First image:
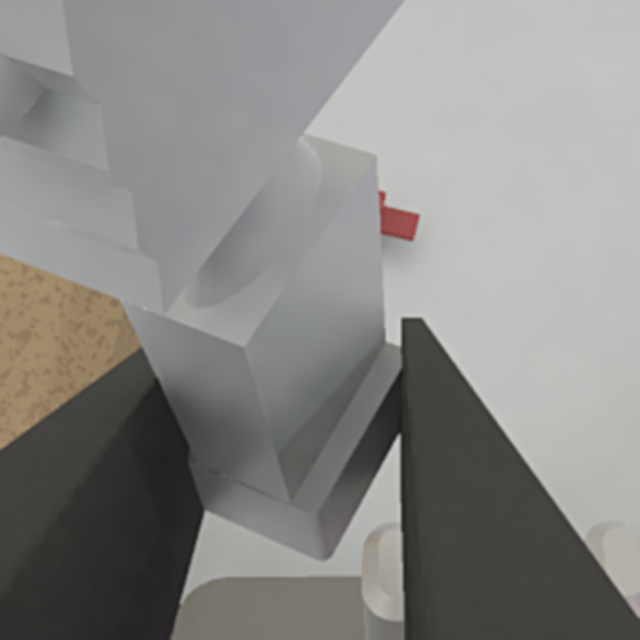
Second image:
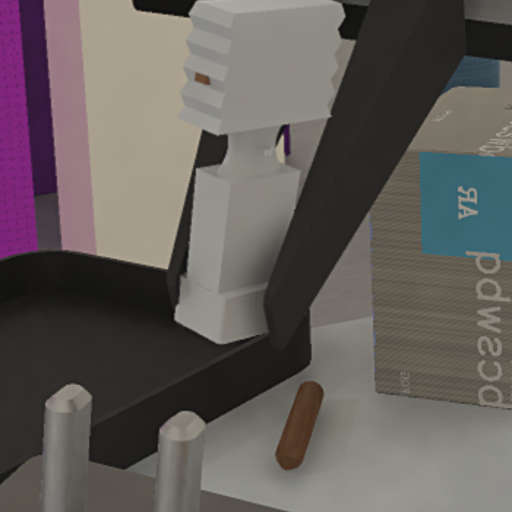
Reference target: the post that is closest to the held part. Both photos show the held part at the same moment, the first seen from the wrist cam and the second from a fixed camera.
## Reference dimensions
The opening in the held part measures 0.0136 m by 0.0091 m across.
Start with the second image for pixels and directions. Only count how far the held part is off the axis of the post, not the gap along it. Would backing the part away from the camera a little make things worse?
No

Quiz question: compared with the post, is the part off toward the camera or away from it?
Toward it

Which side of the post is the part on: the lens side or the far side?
the lens side

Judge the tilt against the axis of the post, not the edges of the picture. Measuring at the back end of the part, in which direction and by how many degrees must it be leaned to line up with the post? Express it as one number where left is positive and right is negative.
+2.4°

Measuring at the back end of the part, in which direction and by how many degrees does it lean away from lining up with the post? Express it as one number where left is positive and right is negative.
-2.4°

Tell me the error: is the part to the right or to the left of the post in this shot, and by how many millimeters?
To the right, 8 millimeters

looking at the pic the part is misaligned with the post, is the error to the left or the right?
to the right

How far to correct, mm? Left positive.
8 mm

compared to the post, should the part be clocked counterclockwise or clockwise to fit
counterclockwise

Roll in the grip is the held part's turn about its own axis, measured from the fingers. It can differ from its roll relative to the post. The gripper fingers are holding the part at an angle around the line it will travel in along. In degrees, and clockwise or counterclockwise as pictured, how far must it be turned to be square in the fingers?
26.2 degrees, counterclockwise

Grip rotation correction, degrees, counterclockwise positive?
+26.2°
